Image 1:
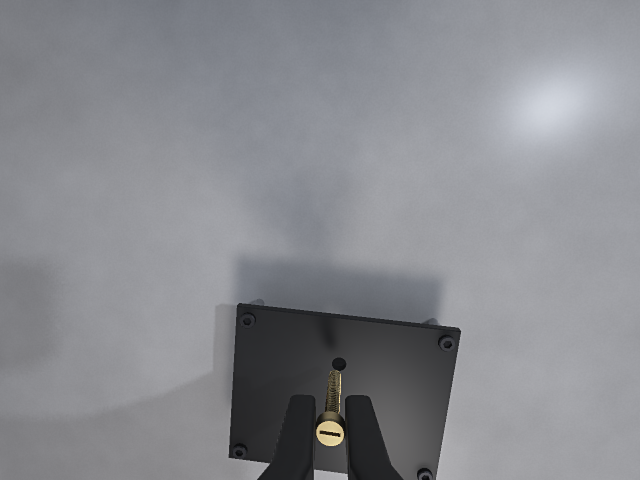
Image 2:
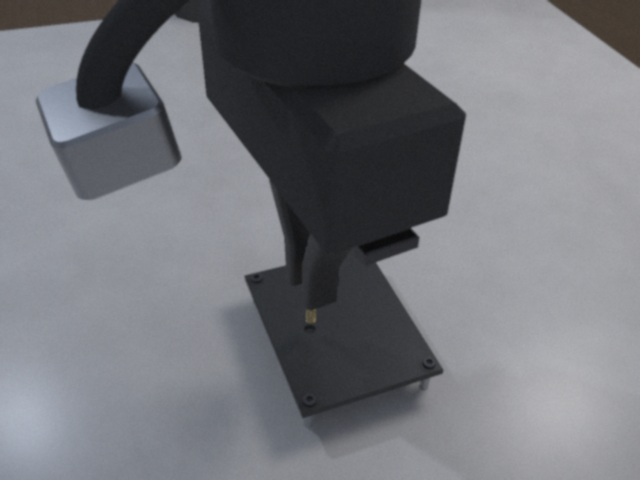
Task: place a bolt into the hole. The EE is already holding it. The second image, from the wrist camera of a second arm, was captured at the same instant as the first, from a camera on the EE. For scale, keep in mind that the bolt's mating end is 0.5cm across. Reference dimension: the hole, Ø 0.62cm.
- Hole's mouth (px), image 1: [339, 364]
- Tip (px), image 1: [335, 375]
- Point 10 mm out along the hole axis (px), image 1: [339, 377]
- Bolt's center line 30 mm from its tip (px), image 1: [330, 430]
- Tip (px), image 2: [310, 320]
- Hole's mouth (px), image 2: [309, 329]
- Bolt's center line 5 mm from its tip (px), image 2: [311, 313]
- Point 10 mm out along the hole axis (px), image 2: [310, 316]
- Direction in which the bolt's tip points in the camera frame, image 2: [-0.04, 0.71, 0.71]
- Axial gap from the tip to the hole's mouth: 9.2 mm
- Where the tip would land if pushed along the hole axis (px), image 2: [310, 331]
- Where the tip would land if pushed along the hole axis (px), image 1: [335, 362]
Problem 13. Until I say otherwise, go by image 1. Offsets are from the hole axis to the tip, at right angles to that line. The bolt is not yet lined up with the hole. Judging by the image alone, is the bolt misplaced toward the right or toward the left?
Toward the left
